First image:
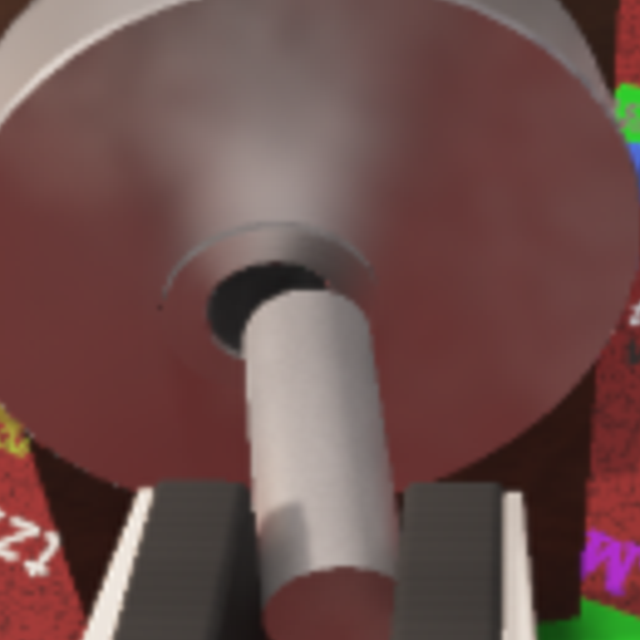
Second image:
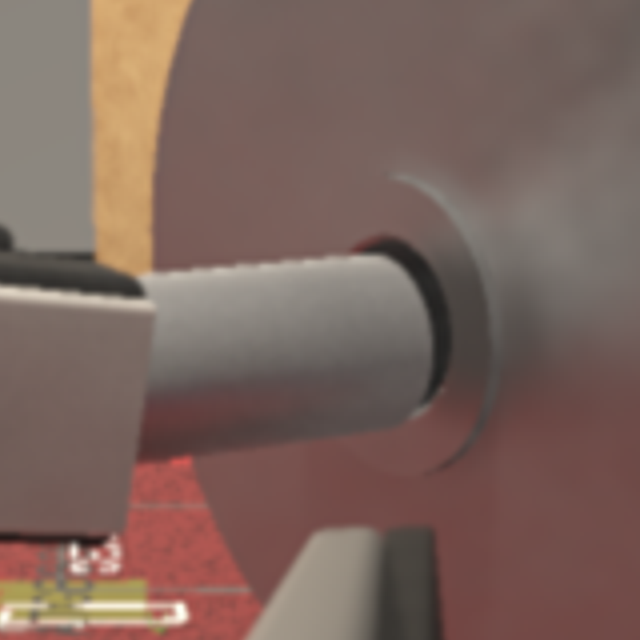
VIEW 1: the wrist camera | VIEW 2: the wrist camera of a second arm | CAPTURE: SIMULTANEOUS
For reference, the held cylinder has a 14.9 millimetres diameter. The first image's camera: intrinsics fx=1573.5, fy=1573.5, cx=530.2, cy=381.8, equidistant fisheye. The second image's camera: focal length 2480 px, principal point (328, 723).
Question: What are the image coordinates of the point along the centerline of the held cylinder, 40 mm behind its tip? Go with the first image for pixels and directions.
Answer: (336, 605)

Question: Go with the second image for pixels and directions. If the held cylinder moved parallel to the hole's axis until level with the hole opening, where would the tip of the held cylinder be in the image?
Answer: (418, 336)

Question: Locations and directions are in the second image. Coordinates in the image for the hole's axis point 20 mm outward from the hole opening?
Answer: (207, 357)

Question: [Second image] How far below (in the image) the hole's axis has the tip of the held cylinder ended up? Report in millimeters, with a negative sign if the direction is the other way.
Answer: 1.1

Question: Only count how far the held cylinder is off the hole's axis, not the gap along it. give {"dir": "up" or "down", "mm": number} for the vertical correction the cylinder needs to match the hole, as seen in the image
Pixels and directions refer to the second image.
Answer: {"dir": "up", "mm": 1.1}

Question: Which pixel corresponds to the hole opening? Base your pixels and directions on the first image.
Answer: (271, 313)

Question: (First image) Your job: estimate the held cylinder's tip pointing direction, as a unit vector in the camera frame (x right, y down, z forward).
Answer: [-0.17, -0.69, 0.71]

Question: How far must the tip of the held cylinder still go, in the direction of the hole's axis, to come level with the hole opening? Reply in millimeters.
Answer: 4.9 mm

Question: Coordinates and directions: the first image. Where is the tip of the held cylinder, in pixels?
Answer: (307, 338)

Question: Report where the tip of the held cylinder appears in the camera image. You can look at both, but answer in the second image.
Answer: (375, 343)

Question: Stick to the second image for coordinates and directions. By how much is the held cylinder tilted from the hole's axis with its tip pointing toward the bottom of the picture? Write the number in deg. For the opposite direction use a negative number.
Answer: 2.0

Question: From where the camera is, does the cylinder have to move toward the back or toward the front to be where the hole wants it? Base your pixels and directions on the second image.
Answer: back

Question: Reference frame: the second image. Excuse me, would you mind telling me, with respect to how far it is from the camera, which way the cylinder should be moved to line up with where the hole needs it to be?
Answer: Farther from the camera

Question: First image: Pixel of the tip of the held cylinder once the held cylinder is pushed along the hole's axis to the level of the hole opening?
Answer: (303, 309)

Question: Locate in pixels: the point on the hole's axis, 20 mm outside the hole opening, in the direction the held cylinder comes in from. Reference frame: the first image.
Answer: (285, 435)

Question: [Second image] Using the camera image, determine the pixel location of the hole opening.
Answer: (389, 328)
